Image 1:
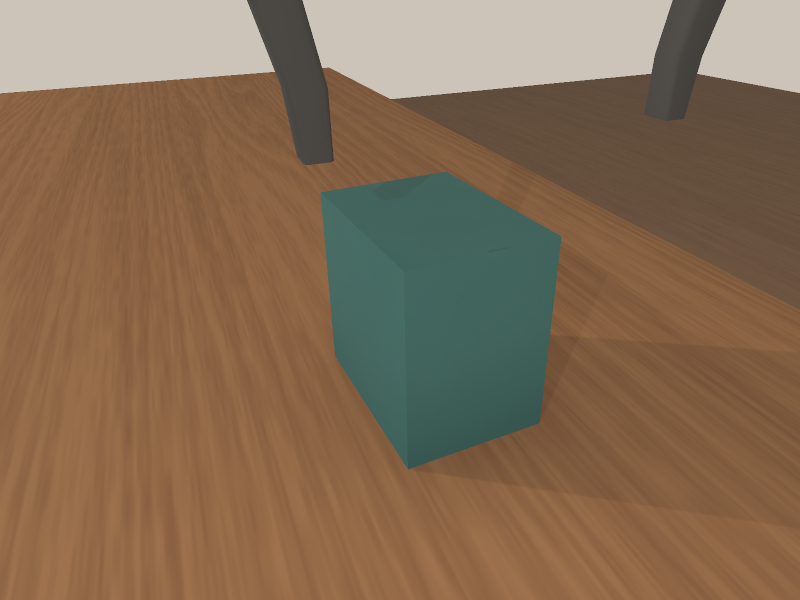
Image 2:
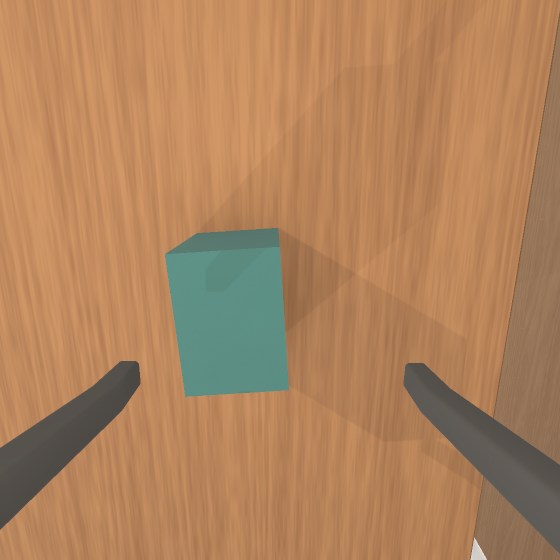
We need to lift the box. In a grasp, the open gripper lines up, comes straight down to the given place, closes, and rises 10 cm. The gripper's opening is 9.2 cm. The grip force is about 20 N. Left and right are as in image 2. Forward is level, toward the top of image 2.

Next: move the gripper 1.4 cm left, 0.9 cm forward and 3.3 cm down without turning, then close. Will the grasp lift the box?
Yes

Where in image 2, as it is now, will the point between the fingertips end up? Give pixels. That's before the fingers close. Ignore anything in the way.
(240, 317)

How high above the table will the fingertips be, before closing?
4.8 cm

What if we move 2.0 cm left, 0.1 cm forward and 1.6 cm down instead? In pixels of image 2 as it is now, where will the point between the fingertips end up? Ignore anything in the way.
(222, 352)

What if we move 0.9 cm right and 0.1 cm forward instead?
(297, 371)

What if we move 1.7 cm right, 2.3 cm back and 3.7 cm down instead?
(311, 380)

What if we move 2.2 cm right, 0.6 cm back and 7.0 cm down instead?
(314, 319)

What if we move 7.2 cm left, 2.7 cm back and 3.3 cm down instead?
(114, 393)

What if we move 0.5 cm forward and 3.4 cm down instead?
(273, 324)

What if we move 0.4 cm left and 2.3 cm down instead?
(262, 346)

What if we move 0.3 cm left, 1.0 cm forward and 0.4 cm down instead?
(265, 343)
